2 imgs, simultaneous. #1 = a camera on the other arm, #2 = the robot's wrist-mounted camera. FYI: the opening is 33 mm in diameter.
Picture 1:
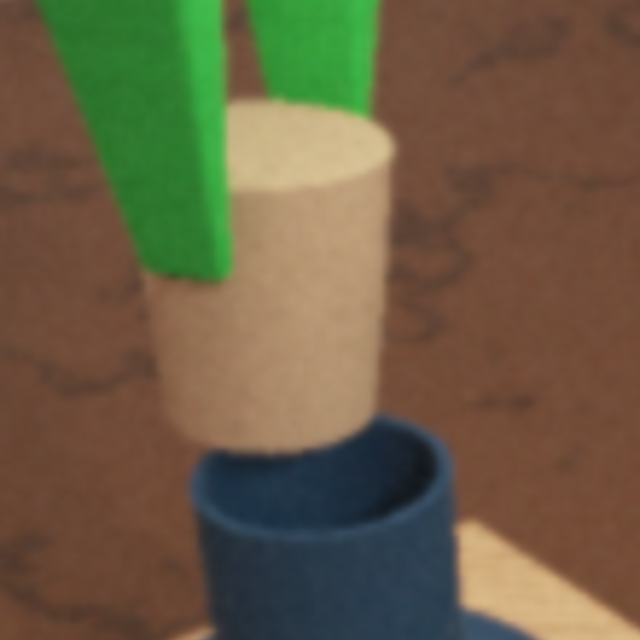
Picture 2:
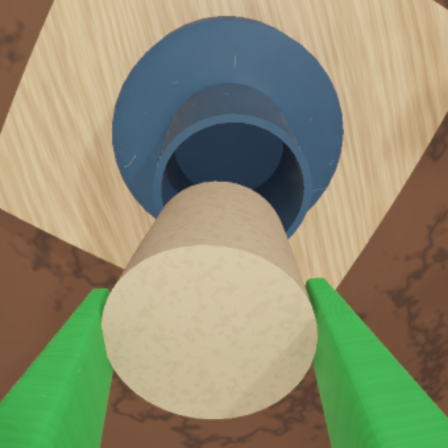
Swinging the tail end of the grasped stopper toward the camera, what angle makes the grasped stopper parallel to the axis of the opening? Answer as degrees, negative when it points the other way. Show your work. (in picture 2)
If it were straight, the grasped stopper would be seen about 28° from end-on
It's seen about 25° from end-on
Its tail end leans 28 - 25 = 3° toward the camera, so its leading end points away from the camera
Answer: -3
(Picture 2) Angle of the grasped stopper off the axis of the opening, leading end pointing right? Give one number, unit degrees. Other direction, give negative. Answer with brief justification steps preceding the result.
Leading end at (218, 244)
30 mm back along its center line: (211, 315)
If it were straight, that would be at (219, 324)
The difference has a component of 8.1 px left
At about 5.85 px/mm, that's 8.1 / 5.85 = 1.4 mm
Its tail end leans asin(1.4 / 30) = 3° that way, so its leading end points right
Answer: 3
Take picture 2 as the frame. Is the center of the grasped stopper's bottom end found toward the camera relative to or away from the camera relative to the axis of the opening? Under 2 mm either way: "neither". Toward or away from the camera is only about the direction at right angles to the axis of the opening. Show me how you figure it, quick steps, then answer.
Picture 2: leading end at (218, 244), opening at (232, 192)
Picture 1: leading end at (270, 403), opening at (322, 472)
Let g be the gap along the axis, d the offset away from picture 2's camera, and s the offset to the right in picture 2
s ≈ -3.8 mm
In picture 2 it looks 11.4 mm out along the axis: 0.38 g + 0.92 d + 0.04 s = 11.4
In picture 1 it looks 10.3 mm out along the axis: 0.88 g + 0.25 d - 0.41 s = 10.3
Solving: g = 7.2 mm, d = 9.6 mm
Answer: Away
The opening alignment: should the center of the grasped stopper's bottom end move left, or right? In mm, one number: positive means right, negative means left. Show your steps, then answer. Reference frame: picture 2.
Leading end at (218, 244), opening at (232, 192)
Gap along the axis ≈ 7.3 mm
Pushed straight in, it lands at (218, 229)
Its miss has a component of 16.3 px left
Scale that way ≈ 4.3 px/mm
Offset = 16.3 / 4.3 = 3.8 mm
Answer: 3.8
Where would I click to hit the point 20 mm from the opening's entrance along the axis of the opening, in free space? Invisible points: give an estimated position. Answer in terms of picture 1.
(307, 342)
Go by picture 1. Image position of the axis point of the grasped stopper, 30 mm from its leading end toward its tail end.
(263, 201)
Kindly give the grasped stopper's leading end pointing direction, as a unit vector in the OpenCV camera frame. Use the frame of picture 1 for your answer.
[-0.05, 0.85, 0.52]
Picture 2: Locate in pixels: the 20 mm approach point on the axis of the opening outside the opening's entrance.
(236, 230)
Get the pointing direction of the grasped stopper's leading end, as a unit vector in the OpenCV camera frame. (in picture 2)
[0.05, -0.21, 0.98]
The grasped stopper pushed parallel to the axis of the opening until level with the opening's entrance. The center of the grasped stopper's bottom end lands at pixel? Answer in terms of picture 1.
(276, 449)
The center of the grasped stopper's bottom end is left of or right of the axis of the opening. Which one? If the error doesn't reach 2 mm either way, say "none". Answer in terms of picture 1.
Left
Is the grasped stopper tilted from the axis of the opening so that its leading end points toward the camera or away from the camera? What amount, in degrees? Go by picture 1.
0 degrees
